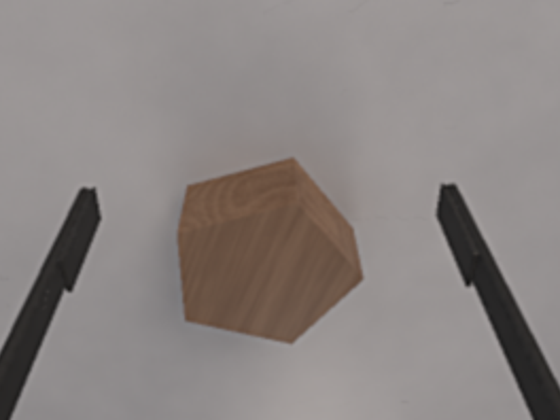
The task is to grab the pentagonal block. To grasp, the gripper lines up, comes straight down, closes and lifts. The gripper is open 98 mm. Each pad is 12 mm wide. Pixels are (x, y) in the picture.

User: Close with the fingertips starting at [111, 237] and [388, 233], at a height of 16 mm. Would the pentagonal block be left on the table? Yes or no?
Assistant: No
